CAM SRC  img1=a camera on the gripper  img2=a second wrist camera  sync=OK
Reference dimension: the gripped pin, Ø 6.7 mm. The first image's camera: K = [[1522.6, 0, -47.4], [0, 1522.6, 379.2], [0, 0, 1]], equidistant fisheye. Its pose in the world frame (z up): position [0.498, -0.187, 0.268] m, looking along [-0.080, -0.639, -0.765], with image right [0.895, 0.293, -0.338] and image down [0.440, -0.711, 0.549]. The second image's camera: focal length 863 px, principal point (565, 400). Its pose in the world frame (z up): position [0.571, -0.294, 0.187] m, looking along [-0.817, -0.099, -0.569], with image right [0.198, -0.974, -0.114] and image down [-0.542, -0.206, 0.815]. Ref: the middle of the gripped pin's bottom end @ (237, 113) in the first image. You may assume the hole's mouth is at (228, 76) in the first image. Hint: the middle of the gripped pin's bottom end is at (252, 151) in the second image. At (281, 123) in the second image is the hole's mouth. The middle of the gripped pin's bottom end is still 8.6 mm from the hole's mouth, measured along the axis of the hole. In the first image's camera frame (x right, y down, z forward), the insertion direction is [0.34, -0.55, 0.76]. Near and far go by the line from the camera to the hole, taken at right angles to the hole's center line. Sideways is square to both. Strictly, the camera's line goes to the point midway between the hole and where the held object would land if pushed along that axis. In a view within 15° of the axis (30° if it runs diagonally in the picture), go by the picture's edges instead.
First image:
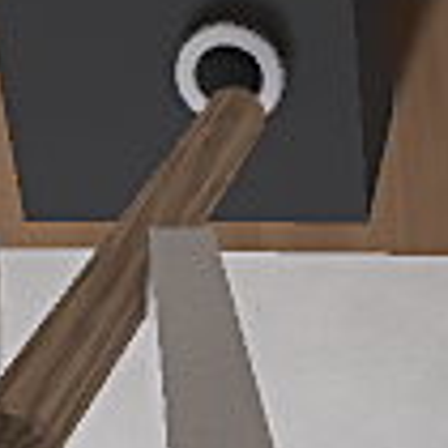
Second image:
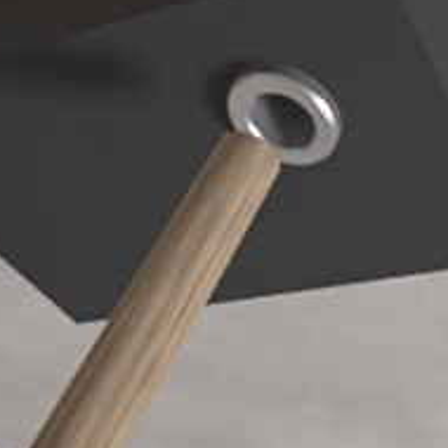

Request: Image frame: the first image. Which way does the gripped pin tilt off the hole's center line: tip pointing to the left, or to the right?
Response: right
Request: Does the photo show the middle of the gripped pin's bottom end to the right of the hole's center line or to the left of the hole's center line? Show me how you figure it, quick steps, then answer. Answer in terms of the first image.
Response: Tip at (237, 113), hole at (228, 76)
Gap along the axis ≈ 8.6 mm
Pushed straight in, it lands at (250, 83)
Its miss has a component of 22.9 px to the right
Scale that way ≈ 8.53 px/mm
Offset = 22.9 / 8.53 = 2.7 mm
=> right
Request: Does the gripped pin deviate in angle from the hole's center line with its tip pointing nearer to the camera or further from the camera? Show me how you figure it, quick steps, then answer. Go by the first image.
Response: Tip at (237, 113)
50 mm back along its center line: (112, 294)
If it were straight, that would be at (129, 351)
The difference has a component of 41.6 px nearer to the camera
At about 9.69 px/mm, that's 41.6 / 9.69 = 4.3 mm
Its back end leans asin(4.3 / 50) = 5° that way, so its tip points further from the camera
=> further
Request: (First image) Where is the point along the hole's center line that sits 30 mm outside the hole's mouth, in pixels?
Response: (173, 190)
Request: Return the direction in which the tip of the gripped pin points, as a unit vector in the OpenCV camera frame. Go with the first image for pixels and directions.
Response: [0.37, -0.46, 0.81]
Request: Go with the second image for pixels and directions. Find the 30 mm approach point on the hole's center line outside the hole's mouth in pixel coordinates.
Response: (191, 311)
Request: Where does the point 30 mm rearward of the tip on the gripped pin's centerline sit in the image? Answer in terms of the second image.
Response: (125, 368)
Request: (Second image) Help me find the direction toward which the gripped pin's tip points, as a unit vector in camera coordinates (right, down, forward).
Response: [0.21, -0.83, 0.52]
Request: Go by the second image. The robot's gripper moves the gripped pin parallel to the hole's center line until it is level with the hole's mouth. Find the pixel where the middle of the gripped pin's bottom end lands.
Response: (276, 103)
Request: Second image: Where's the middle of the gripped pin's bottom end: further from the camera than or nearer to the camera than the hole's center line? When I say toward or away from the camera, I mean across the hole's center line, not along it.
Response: nearer
